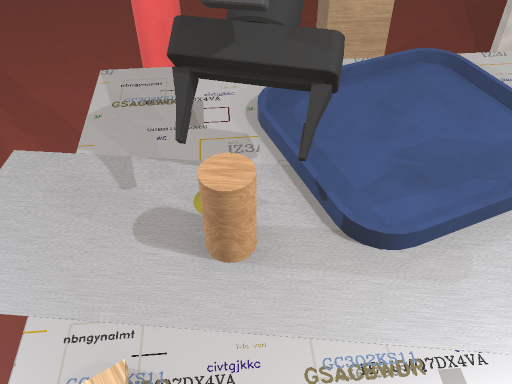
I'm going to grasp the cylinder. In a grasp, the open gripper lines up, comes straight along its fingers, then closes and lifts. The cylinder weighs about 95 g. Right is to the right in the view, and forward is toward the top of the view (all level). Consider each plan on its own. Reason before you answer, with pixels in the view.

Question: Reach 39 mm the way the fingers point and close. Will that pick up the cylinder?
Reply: Open fingertips: [175, 185] and [290, 203]
Their height above the table: 53 mm
Way in: clear.
The fingers overlap it by 23 mm from their tips.
Width at the pads: 45 mm
Once gripped, the pads press on it about 15° from head-on.
Weight: about 95 g
Center of mass: [229, 209]
The pads can hold that.
Answer: Yes

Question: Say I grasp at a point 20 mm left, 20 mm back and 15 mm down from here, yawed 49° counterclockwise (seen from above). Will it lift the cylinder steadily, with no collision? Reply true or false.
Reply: Open fingertips: [163, 203] and [264, 155]
Their height above the table: 64 mm
Way in: clear.
The fingers overlap it by 8 mm from their tips.
They meet a corner or a slope.
That's too steep for friction to hold.
Answer: false

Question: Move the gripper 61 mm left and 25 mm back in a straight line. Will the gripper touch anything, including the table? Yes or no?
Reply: Path of the gripper's tip: [239, 150] to [167, 169]
Height above the table: 78 mm to 78 mm
After 40 mm, a finger hits the cylinder at [254, 169].
Answer: Yes

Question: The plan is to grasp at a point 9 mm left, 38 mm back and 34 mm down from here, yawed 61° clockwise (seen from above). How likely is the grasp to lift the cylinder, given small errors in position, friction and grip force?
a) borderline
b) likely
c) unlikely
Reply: Open fingertips: [216, 171] and [245, 253]
Their height above the table: 44 mm
Way in: clear.
The fingers overlap it by 36 mm from their tips.
Width at the pads: 47 mm
Once gripped, the pads press on it head-on.
Weight: about 95 g
Center of mass: [229, 209]
The pads can hold that.
Answer: b

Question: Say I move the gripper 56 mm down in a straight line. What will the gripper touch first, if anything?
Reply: Path of the gripper's tip: [239, 150] to [241, 196]
Height above the table: 78 mm to 22 mm
Nothing is in the way.
Answer: Nothing

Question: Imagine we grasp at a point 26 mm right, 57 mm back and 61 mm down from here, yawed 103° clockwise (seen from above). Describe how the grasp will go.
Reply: Open fingertips: [243, 290] and [292, 207]
Their height above the table: 17 mm
Way in: clear.
Between the pads: nothing. They close 16 mm short of it.
Answer: The fingers miss it, and close on air.
